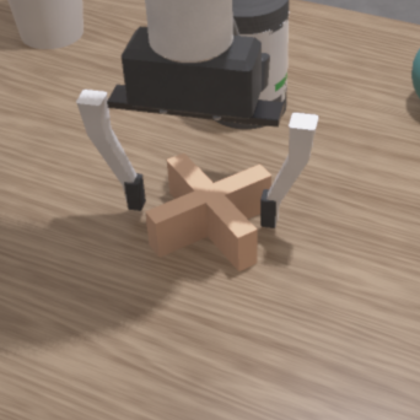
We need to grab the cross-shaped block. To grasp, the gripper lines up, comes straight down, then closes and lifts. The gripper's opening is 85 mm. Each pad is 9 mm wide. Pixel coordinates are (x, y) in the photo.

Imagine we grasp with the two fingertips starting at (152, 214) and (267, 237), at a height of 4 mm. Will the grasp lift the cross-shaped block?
Yes
